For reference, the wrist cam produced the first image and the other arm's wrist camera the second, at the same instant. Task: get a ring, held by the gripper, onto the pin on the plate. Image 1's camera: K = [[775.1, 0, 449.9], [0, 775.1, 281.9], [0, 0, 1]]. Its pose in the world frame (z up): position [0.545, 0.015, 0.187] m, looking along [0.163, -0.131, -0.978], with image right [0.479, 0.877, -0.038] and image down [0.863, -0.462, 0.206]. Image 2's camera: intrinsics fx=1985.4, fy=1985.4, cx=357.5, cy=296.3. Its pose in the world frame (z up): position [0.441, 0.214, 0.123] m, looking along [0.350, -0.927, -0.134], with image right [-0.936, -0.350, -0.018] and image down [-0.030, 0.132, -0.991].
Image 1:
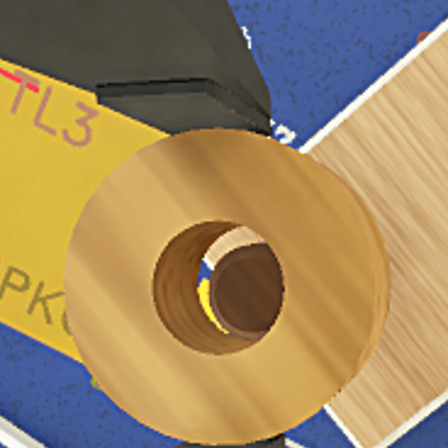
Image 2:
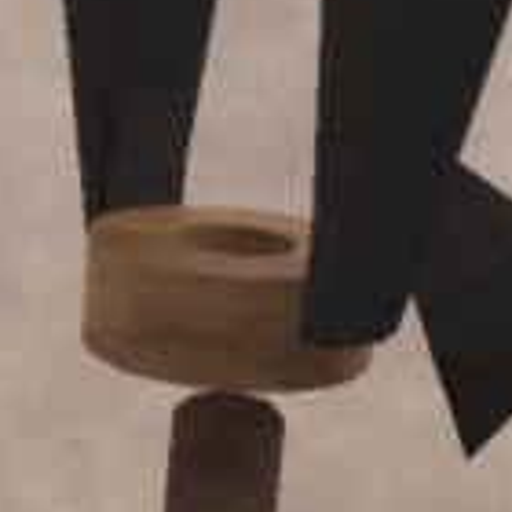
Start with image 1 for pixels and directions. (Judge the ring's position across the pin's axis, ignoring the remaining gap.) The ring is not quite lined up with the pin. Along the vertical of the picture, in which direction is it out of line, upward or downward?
Upward

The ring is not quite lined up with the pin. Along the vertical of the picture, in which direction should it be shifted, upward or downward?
Downward

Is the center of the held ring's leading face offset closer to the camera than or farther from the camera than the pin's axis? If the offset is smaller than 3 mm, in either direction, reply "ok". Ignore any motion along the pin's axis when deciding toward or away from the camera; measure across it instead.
closer

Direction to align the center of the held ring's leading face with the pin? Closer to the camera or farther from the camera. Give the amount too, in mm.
4.5 mm farther

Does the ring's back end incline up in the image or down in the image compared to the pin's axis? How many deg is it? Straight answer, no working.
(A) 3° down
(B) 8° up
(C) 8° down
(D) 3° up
D

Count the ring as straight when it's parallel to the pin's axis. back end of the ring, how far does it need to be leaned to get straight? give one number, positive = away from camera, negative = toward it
+5°

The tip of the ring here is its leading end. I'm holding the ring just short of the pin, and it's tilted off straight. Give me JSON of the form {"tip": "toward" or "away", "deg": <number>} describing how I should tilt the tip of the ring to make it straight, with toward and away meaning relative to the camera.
{"tip": "toward", "deg": 5}
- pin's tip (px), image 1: (250, 295)
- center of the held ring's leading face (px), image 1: (255, 283)
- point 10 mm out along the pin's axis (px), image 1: (223, 305)
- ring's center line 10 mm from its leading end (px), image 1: (231, 286)
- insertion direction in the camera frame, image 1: [0.12, -0.11, 0.99]
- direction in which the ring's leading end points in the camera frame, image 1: [0.05, -0.04, 1.00]
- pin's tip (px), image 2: (230, 400)
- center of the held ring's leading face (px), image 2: (226, 348)
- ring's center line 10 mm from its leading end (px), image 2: (233, 275)
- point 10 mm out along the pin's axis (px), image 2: (237, 328)
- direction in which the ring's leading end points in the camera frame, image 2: [-0.11, 0.96, 0.25]
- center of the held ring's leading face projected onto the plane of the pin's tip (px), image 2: (220, 407)
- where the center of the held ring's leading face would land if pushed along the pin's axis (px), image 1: (274, 277)
